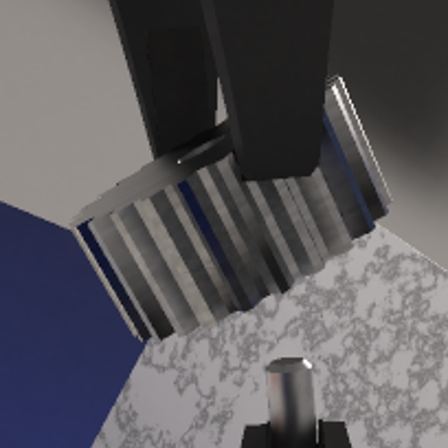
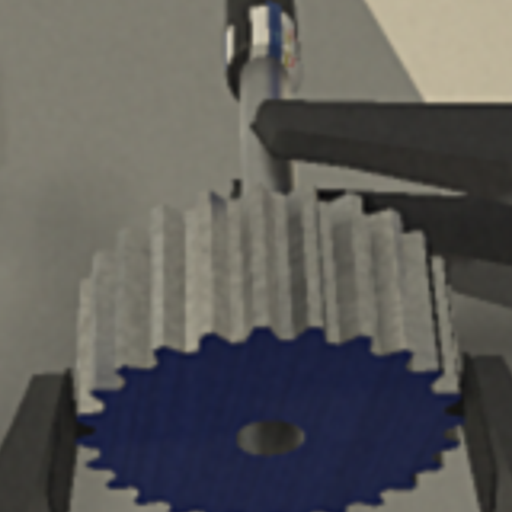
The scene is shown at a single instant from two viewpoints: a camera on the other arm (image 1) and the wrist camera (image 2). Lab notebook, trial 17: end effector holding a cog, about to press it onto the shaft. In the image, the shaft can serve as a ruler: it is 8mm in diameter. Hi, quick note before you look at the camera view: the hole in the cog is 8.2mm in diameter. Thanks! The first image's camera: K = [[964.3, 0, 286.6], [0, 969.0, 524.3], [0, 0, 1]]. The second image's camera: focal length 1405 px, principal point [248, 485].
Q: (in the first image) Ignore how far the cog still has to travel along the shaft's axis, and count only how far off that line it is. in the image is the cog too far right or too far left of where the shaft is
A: too far left

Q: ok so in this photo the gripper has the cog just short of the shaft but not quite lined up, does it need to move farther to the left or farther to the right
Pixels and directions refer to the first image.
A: farther to the right

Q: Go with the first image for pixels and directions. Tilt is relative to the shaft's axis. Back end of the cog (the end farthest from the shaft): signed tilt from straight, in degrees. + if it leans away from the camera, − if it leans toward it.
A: -8°

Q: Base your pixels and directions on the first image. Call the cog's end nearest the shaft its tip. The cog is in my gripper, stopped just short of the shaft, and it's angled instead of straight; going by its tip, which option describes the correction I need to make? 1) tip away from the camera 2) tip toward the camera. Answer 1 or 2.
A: 2

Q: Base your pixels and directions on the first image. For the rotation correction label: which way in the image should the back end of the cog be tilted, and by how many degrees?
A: Right, 21°

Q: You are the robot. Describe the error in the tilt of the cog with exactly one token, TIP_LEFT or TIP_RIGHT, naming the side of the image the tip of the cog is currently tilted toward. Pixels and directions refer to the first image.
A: TIP_RIGHT

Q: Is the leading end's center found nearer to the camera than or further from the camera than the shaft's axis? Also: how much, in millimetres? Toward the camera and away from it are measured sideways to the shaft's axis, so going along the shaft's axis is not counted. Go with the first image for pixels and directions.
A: 0 mm
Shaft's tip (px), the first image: [287, 360]
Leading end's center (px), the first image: [258, 263]
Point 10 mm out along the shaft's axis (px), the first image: [282, 300]
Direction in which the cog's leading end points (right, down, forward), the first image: [0.44, 0.78, 0.45]
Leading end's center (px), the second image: [264, 306]
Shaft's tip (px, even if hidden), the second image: [271, 224]
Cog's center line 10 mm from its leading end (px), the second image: [267, 372]
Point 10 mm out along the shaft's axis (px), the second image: [273, 261]
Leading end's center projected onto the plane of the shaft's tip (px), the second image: [261, 244]
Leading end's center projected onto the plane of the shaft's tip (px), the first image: [268, 362]

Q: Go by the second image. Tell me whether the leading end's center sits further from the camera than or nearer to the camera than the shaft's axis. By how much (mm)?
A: 3 mm further

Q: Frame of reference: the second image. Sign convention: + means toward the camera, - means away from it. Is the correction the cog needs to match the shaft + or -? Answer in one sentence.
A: The correction is +.

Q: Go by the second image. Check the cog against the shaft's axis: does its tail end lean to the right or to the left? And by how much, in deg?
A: 0°
